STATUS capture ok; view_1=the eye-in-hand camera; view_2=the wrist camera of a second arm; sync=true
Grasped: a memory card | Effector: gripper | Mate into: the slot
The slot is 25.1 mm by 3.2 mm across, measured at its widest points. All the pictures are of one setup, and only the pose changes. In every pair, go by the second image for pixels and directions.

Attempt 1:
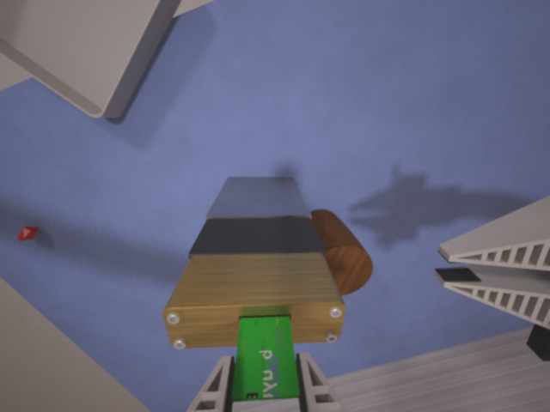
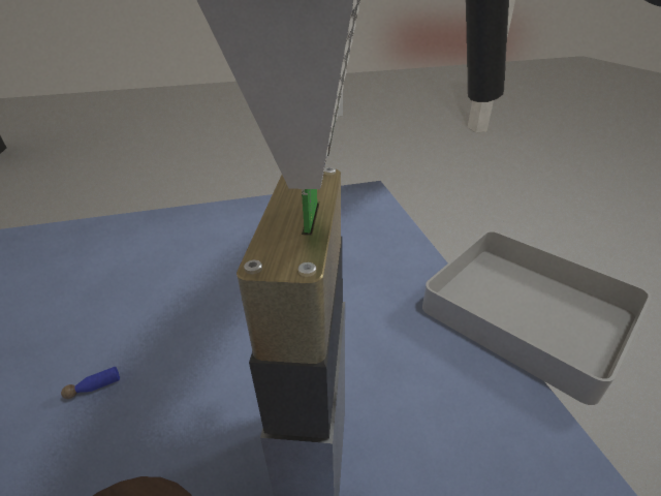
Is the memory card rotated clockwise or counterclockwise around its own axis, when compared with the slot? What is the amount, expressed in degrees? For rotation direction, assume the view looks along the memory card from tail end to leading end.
0 degrees

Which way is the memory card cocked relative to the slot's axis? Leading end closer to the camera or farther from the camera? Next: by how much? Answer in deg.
0 degrees

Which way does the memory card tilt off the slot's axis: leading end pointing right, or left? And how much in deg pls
0 degrees

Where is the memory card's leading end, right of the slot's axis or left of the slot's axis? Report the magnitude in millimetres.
0 mm
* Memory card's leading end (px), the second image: x=311, y=216

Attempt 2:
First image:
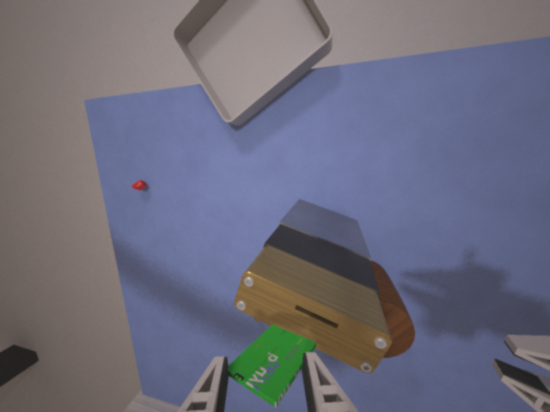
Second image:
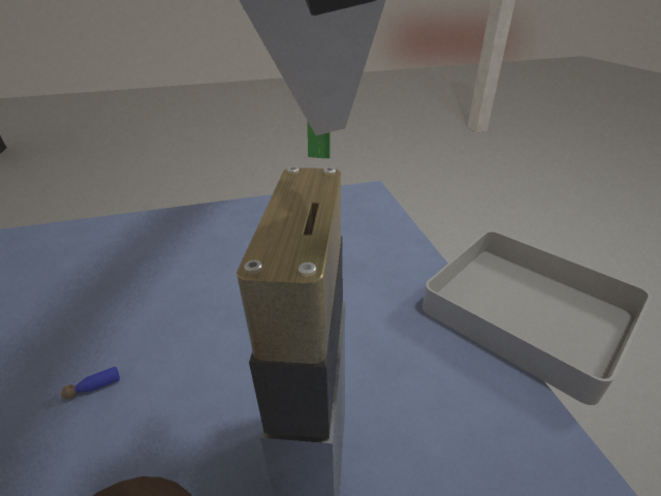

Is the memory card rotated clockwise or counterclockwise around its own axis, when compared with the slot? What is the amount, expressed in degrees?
24 degrees counterclockwise

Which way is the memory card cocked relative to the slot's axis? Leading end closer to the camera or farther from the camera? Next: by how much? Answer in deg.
20 degrees closer

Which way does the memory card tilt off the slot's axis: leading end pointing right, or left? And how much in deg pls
2 degrees left

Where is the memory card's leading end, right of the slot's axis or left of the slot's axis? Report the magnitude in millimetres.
4 mm right
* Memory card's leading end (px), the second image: x=318, y=157

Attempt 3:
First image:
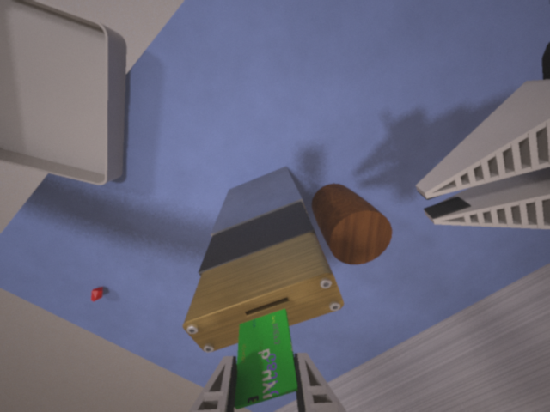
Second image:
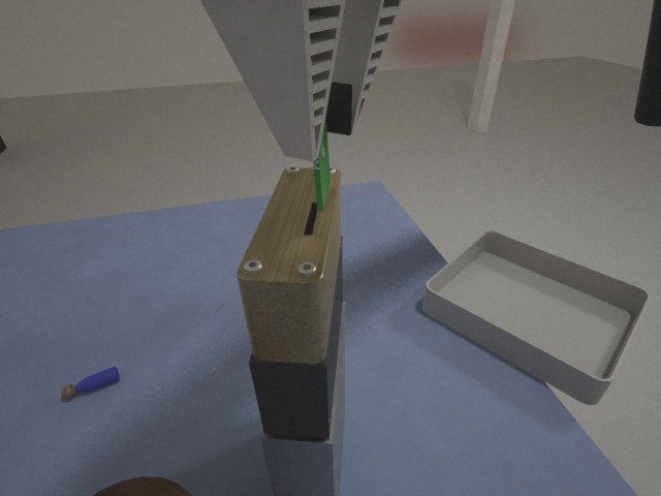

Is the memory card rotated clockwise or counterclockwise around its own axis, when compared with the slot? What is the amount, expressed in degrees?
1 degree clockwise

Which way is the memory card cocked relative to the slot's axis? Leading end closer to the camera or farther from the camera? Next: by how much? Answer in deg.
1 degree farther

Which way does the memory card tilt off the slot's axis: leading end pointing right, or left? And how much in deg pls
2 degrees right

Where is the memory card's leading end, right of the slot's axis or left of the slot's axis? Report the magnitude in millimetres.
5 mm right
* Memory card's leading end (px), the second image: x=324, y=195
